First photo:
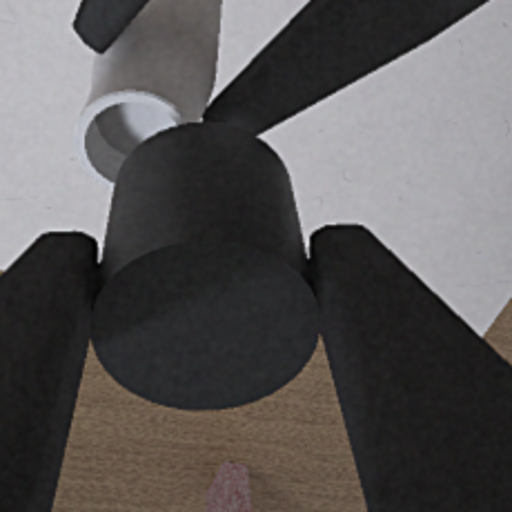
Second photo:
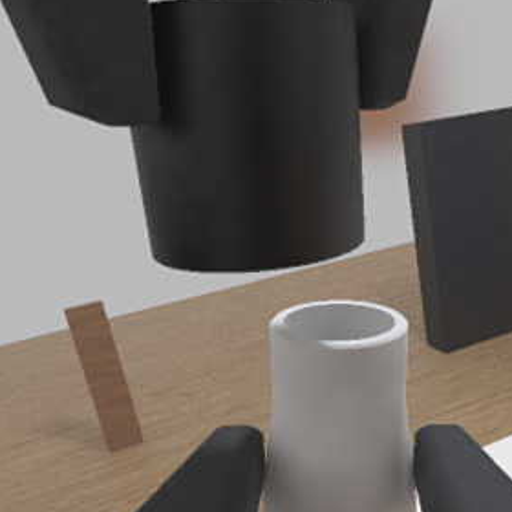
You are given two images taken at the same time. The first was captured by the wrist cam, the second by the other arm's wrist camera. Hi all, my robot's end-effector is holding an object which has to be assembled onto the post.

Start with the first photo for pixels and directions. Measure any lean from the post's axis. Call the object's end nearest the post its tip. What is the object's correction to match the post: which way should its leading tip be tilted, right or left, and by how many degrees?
Right, 4 degrees

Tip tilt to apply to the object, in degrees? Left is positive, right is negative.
-4°

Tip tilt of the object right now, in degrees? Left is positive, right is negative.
+4°

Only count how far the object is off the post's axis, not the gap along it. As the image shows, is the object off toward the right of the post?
Yes
